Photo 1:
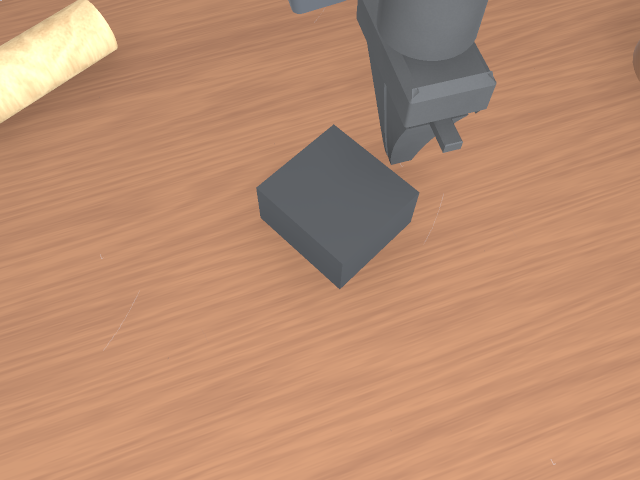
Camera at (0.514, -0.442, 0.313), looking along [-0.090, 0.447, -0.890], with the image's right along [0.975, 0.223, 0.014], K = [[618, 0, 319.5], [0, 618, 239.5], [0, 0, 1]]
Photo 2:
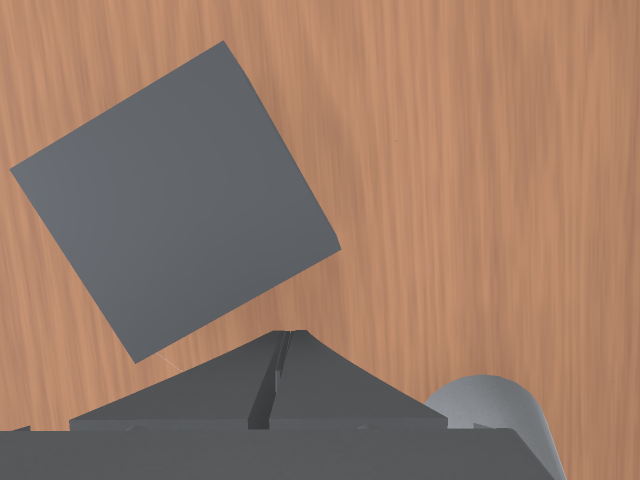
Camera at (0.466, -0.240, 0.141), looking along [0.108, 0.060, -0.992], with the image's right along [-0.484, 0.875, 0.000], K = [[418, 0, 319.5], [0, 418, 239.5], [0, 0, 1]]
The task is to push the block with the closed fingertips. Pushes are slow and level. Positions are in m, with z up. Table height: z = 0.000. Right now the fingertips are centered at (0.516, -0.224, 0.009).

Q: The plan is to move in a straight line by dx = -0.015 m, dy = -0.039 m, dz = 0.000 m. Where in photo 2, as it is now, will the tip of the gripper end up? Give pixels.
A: (206, 252)

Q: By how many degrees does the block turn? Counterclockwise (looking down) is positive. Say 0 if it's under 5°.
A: -23
